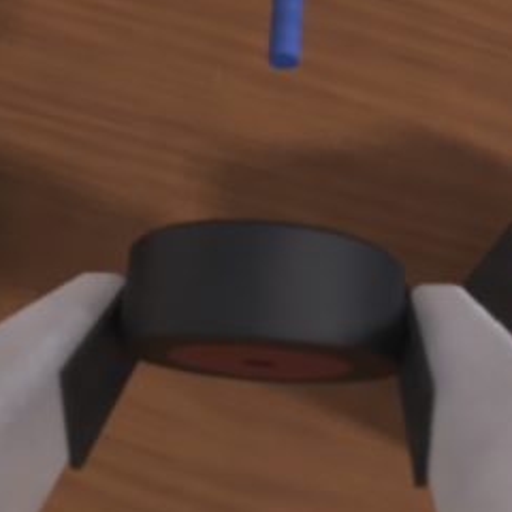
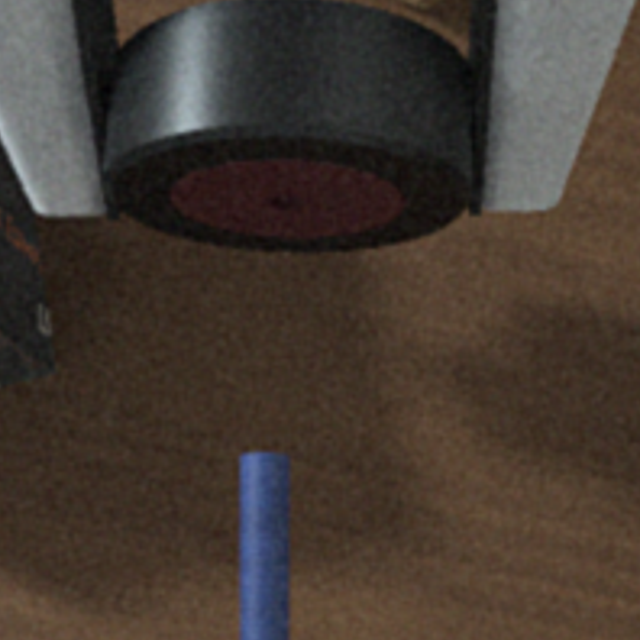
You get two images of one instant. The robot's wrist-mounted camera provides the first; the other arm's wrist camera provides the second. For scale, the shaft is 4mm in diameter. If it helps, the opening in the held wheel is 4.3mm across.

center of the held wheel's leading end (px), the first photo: (267, 263)
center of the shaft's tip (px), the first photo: (283, 61)
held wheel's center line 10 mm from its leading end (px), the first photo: (260, 343)
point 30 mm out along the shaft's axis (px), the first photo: (270, 293)
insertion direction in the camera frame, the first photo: [0.02, -0.92, 0.39]
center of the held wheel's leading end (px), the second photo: (287, 202)
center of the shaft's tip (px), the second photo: (265, 456)
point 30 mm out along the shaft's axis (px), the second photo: (270, 117)
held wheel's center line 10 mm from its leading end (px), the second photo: (291, 103)
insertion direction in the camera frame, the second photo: [0.00, 1.00, -0.06]
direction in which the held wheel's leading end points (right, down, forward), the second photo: [-0.03, 1.00, -0.06]
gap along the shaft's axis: 24.4 mm
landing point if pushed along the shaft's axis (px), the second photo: (284, 466)
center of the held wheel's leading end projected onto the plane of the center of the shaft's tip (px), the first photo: (277, 88)
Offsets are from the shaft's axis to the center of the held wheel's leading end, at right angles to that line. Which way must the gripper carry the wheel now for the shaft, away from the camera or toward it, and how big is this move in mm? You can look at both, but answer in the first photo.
Toward the camera, 7.1 mm.
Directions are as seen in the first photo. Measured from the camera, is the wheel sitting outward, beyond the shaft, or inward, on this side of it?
Outward
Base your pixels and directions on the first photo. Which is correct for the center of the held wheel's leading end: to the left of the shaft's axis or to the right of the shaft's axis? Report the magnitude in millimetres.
left, 0.5 mm
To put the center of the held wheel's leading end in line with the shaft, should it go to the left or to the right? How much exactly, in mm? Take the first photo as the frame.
right, 0.5 mm
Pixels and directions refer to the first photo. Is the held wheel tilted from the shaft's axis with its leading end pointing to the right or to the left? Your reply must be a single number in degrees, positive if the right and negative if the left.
1
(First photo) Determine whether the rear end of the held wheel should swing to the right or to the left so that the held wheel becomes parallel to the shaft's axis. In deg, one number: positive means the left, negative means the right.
-1
